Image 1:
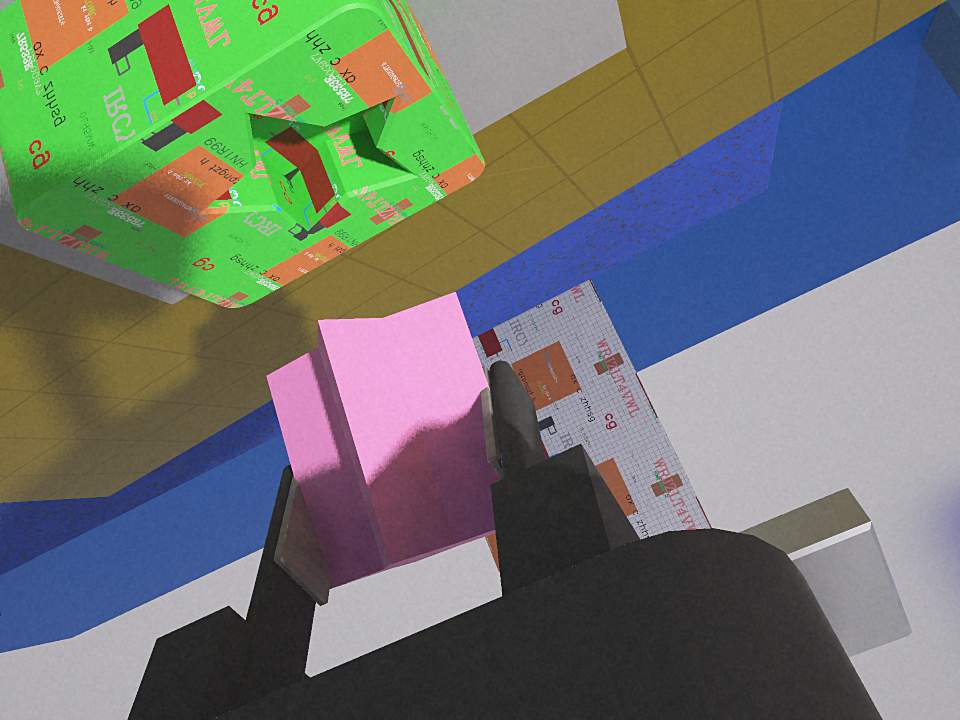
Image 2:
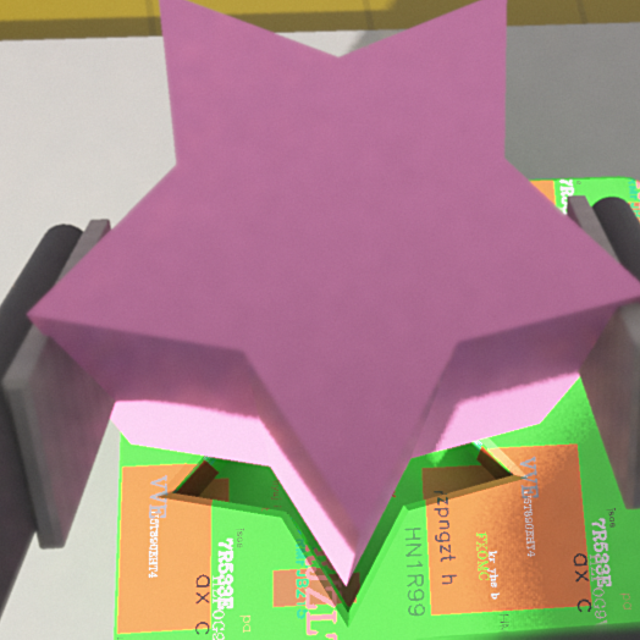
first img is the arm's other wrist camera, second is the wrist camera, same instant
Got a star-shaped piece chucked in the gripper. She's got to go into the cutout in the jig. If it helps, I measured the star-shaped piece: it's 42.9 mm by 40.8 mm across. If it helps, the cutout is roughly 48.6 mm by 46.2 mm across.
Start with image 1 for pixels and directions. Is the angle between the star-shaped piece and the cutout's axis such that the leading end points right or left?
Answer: right
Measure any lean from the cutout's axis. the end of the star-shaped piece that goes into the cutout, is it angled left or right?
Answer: right
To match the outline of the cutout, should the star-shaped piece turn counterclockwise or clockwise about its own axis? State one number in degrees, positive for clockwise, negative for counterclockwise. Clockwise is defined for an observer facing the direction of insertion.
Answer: 1
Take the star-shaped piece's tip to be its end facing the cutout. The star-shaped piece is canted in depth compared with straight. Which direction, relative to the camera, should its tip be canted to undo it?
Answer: Away from the camera
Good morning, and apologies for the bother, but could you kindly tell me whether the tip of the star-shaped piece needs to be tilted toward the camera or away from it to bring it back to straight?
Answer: Away
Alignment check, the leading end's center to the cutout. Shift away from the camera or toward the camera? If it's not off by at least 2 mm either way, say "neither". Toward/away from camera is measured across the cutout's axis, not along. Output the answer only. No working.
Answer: neither
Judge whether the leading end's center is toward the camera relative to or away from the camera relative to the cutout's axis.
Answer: toward
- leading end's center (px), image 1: [373, 341]
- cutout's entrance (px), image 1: [318, 172]
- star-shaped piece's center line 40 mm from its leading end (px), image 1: [433, 531]
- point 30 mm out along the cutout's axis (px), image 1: [363, 288]
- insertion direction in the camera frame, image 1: [-0.38, -0.88, 0.28]
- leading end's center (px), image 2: [337, 369]
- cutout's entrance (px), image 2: [342, 427]
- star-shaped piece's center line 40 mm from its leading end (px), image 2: [344, 230]
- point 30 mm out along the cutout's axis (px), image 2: [329, 382]
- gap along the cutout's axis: 42.2 mm
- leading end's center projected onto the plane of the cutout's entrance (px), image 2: [354, 435]
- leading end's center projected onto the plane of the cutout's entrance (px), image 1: [309, 173]
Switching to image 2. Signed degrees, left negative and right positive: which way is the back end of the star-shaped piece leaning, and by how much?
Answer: +4°
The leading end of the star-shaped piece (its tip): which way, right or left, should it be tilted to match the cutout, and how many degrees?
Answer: Right, 4°
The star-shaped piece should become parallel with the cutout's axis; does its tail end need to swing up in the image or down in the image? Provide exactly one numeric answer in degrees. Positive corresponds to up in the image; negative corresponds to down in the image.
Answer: -2
